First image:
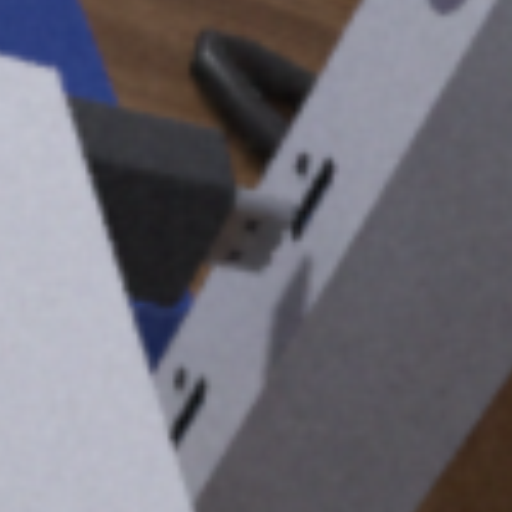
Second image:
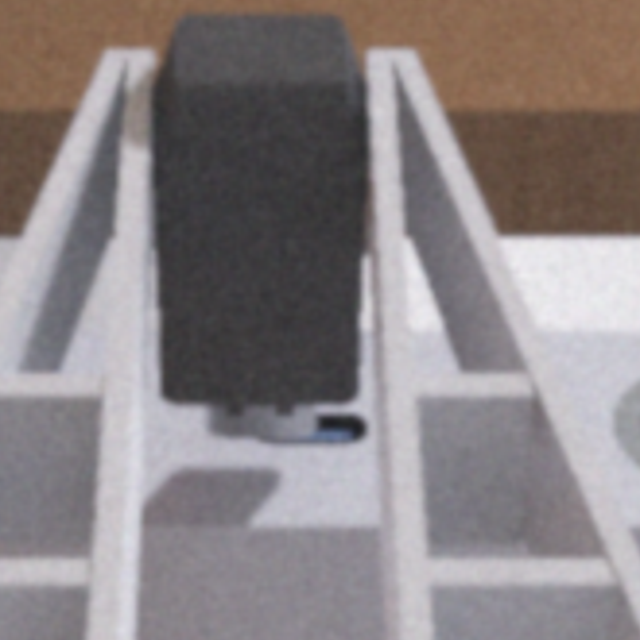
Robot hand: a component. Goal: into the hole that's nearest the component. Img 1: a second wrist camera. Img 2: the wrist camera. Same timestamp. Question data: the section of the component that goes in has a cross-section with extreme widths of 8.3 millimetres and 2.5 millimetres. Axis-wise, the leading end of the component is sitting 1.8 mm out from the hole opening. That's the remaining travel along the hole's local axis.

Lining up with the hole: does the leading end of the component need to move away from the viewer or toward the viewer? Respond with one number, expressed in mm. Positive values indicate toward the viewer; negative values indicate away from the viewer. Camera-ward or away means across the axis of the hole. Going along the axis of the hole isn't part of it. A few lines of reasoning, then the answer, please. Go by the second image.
The second image: leading end at (259, 427), hole at (309, 427)
The first image: leading end at (277, 237), hole at (312, 199)
Let g be the gap along the axis, d the offset away from the second image's camera, and s the offset to the right in the second image
s ≈ -3.7 mm
In the second image it looks 0.0 mm out along the axis: 0.66 g + 0.75 d + 0.01 s = 0.0
In the first image it looks 2.1 mm out along the axis: 0.93 g + 0.29 d - 0.24 s = 2.1
Solving: g = 1.8 mm, d = -1.5 mm
Answer: -1.5

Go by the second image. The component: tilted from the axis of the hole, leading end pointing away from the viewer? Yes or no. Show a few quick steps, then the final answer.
Leading end at (259, 427)
30 mm back along its center line: (260, 133)
If it were straight, that would be at (259, 121)
The difference has a component of 11.5 px toward the viewer
At about 10.16 px/mm, that's 11.5 / 10.16 = 1.1 mm
Its back end leans asin(1.1 / 30) = 2° that way, so its leading end points away from the viewer
Answer: Yes

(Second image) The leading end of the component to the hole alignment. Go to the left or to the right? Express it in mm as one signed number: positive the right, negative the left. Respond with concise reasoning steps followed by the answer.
Leading end at (259, 427), hole at (309, 427)
Gap along the axis ≈ 1.8 mm
Pushed straight in, it lands at (259, 444)
Its miss has a component of 49.3 px to the left
Scale that way ≈ 13.51 px/mm
Offset = 49.3 / 13.51 = 3.6 mm
Answer: 3.6
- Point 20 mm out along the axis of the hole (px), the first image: (90, 143)
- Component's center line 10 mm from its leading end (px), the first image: (167, 213)
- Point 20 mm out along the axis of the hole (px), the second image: (312, 232)
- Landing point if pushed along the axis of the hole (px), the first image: (297, 242)
